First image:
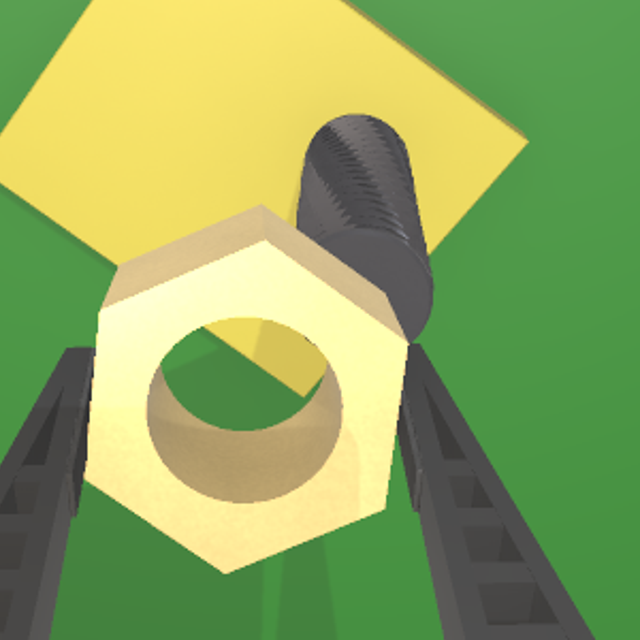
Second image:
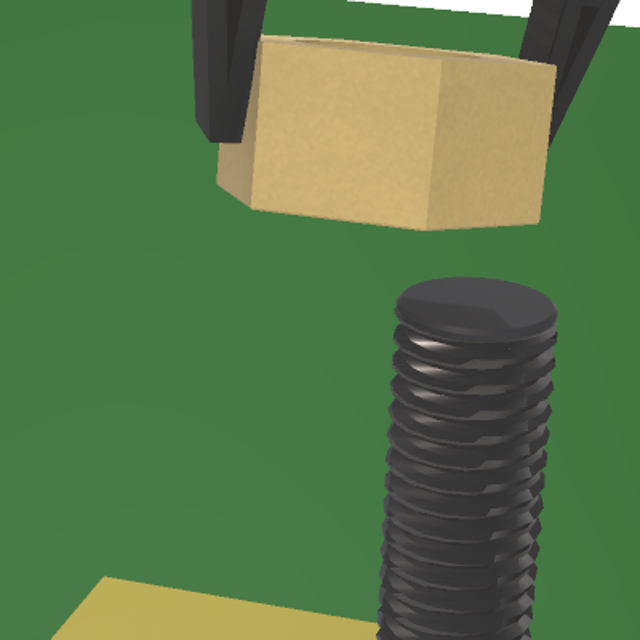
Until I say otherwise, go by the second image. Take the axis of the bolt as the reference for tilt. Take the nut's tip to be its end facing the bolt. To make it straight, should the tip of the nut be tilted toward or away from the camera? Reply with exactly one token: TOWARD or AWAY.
AWAY

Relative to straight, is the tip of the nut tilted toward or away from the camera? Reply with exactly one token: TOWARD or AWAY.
TOWARD

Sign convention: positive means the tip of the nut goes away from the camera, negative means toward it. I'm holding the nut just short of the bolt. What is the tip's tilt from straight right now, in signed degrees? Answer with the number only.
-9

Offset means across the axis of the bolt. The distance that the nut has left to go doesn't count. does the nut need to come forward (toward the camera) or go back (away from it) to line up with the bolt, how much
back, 8.5 mm

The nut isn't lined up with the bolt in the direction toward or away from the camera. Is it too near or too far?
Too near

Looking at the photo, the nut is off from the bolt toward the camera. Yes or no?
Yes

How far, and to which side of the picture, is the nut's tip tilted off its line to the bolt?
2° to the left

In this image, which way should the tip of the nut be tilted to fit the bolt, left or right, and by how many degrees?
Right, 2 degrees

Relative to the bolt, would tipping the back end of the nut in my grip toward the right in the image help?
No

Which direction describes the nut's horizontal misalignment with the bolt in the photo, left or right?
Left
